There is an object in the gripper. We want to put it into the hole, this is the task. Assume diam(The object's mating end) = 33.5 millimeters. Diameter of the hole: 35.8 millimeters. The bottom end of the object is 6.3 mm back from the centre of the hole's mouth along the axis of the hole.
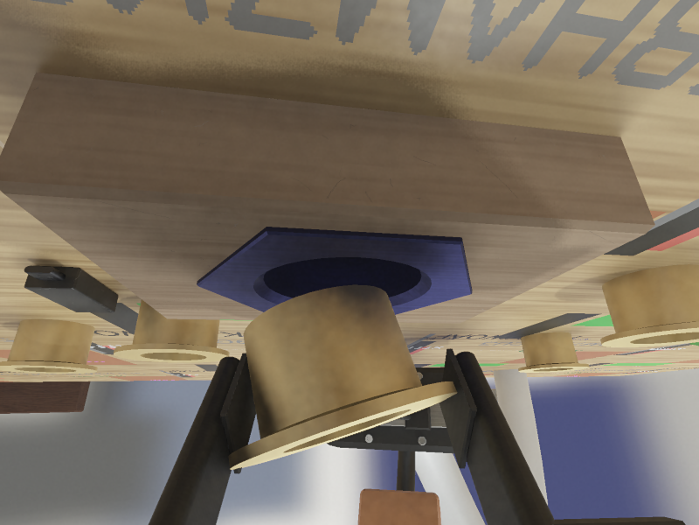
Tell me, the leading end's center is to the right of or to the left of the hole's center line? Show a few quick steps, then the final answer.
Leading end at [318, 320], hole at [342, 290]
Gap along the axis ≈ 6.3 mm
Pushed straight in, it lands at [319, 294]
Its miss has a component of 23.9 px left
Scale that way ≈ 4.31 px/mm
Offset = 23.9 / 4.31 = 5.5 mm
So: Left
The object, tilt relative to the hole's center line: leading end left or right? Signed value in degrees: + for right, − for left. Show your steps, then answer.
Leading end at [318, 320]
20 mm back along its center line: [343, 411]
If it were straight, that would be at [317, 416]
The difference has a component of 25.9 px right
At about 4.89 px/mm, that's 25.9 / 4.89 = 5.3 mm
Its back end leans asin(5.3 / 20) = 15° that way, so its leading end points left
So: -15
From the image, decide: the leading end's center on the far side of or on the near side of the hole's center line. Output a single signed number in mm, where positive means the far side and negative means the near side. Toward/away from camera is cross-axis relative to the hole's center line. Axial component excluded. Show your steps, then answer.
Leading end at [318, 320], hole at [342, 290]
Gap along the axis ≈ 6.3 mm
Pushed straight in, it lands at [319, 294]
Its miss has a component of 3.3 px to the far side
Scale that way ≈ 1.27 px/mm
Offset = 3.3 / 1.27 = 2.6 mm
So: +2.6
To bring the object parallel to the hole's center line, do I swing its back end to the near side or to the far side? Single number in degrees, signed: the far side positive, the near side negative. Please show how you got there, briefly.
If it were straight, the object would be seen about 77° from end-on
It's seen about 71° from end-on
Its back end leans 77 - 71 = 6° to the near side, so its leading end points to the far side
So: +6
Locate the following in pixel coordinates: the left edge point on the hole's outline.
[264, 291]
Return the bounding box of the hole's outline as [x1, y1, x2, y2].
[263, 261, 422, 310]
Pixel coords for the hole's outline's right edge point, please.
[420, 290]
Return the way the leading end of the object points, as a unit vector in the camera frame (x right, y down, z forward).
[-0.29, -0.84, 0.46]
